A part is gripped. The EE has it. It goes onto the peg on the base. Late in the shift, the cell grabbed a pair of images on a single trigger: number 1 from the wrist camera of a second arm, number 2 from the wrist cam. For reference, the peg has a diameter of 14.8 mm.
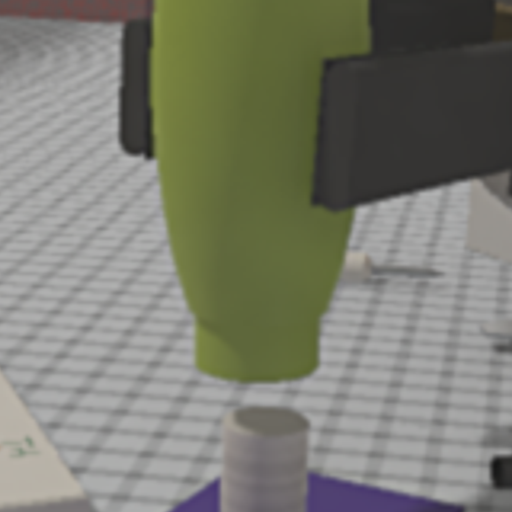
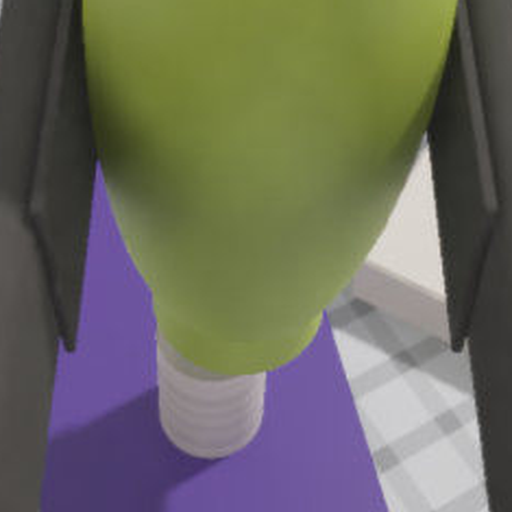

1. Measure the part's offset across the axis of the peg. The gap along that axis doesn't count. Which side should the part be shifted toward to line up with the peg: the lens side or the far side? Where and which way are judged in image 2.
the far side
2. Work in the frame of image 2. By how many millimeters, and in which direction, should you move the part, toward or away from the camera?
0.8 mm away from the camera
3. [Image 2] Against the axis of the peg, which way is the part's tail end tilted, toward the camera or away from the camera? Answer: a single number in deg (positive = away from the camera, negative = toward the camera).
0
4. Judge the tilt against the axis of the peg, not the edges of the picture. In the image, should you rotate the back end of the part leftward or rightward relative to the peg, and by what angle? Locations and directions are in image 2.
Leftward, 2°
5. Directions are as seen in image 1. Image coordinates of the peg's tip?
(266, 421)
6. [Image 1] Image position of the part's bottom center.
(257, 365)
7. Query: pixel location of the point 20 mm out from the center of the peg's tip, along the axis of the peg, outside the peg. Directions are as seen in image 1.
(270, 307)
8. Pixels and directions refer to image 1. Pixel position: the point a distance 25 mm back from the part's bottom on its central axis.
(259, 219)
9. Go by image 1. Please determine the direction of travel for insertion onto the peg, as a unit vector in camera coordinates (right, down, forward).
[-0.04, 0.93, 0.37]
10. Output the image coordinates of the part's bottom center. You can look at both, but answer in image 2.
(238, 299)
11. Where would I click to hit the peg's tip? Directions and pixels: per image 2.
(212, 330)
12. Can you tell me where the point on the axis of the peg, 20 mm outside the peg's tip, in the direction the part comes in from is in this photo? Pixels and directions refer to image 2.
(214, 243)
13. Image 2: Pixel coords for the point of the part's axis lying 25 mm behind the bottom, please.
(250, 177)
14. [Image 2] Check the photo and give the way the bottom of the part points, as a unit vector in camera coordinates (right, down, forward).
[-0.07, 0.66, 0.75]
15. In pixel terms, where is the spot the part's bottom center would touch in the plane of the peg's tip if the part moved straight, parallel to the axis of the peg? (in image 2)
(236, 336)
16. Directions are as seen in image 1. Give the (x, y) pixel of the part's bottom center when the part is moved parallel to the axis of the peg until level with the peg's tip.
(255, 415)
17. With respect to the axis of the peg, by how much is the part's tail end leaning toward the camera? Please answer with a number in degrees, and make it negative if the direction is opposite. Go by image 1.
-1
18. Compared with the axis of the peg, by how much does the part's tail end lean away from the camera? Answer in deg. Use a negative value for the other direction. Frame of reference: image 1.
+1
